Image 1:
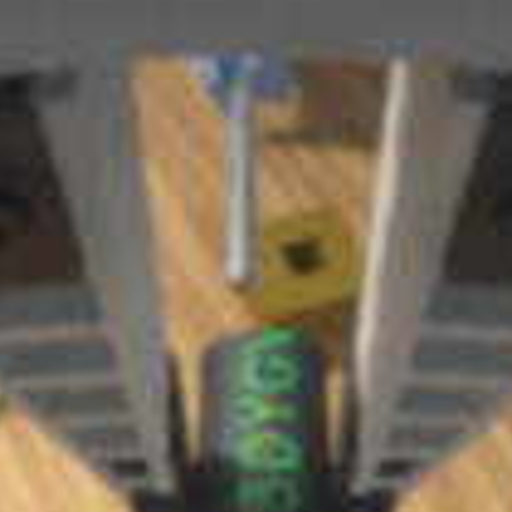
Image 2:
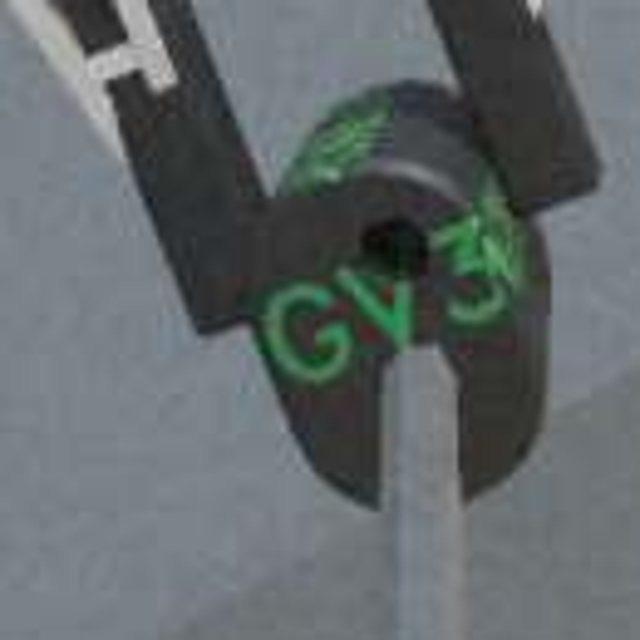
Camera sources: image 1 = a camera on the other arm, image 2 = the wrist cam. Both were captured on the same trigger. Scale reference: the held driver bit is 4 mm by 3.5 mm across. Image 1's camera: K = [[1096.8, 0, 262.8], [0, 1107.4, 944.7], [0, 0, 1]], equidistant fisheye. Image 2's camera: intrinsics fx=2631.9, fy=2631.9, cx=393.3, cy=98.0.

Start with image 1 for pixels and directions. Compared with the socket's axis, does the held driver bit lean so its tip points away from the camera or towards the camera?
towards
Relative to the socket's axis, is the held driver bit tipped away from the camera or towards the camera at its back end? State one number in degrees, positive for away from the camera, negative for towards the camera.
+9
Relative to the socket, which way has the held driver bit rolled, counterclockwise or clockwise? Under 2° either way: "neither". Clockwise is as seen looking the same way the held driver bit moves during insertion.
clockwise
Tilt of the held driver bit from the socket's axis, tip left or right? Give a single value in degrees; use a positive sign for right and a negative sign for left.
0
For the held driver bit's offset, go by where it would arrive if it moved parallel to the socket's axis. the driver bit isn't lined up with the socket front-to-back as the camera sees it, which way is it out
back, away from the camera
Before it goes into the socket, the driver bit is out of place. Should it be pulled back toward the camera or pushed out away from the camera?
Pulled back
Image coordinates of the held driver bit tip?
(241, 286)
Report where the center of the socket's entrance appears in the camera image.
(245, 353)
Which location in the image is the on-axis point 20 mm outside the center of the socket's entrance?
(246, 233)
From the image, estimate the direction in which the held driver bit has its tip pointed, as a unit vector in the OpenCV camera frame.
[0.00, 0.98, -0.21]
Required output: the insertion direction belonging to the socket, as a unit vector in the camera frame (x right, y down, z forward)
[0.00, 1.00, -0.06]
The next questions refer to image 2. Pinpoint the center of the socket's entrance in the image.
(394, 251)
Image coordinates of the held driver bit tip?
(419, 373)
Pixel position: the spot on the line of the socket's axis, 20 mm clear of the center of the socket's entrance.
(369, 327)
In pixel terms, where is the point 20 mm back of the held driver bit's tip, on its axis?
(420, 531)
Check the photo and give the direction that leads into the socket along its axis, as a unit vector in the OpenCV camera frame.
[0.07, -0.15, 0.99]
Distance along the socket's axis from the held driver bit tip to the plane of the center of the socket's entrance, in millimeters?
14 mm
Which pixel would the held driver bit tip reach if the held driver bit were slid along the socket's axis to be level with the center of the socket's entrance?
(432, 315)
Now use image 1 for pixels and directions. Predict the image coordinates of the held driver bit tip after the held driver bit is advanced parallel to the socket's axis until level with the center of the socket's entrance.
(240, 372)
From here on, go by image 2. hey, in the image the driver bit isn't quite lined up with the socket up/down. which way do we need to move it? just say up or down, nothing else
up
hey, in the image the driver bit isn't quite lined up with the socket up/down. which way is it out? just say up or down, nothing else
down
